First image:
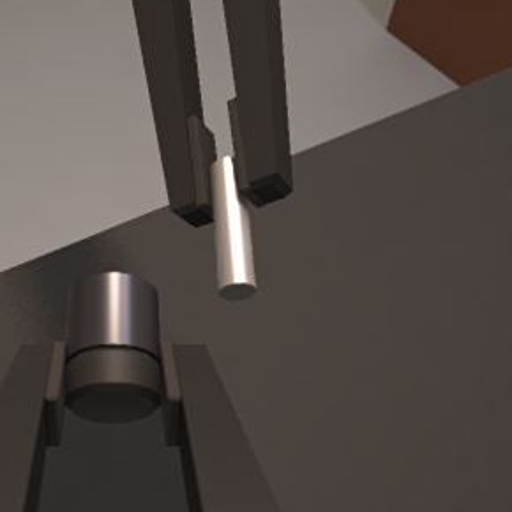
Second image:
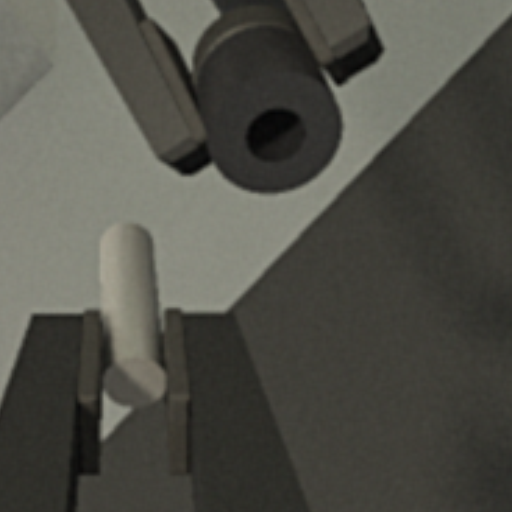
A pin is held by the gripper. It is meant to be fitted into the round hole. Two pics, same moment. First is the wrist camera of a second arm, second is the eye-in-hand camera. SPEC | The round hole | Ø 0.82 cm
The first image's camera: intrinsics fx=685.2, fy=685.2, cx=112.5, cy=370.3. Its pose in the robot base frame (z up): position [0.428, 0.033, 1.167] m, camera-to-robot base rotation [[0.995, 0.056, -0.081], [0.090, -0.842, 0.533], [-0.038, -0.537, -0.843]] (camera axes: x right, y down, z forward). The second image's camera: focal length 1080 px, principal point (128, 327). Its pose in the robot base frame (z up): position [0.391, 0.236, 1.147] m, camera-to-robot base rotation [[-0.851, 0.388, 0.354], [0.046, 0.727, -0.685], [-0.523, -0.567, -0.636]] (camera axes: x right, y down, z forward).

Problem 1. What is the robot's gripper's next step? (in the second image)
Swing the pin's tail end 3° away from the viewer, pivoting on its tip. Shift the pin 23 mm to the right and 11 mm toward the viewer. Then push it straight in.
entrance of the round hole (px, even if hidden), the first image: (112, 298)
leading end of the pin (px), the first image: (237, 291)
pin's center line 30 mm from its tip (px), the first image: (227, 172)
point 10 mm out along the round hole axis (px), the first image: (112, 256)
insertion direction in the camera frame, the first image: [0.00, 0.90, -0.43]
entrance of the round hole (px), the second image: (275, 135)
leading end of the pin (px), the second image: (126, 245)
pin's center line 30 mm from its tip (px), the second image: (134, 377)
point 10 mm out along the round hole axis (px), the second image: (288, 173)
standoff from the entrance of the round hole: 2 mm
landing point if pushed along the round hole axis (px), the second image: (126, 236)
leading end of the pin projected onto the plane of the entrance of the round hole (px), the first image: (238, 301)
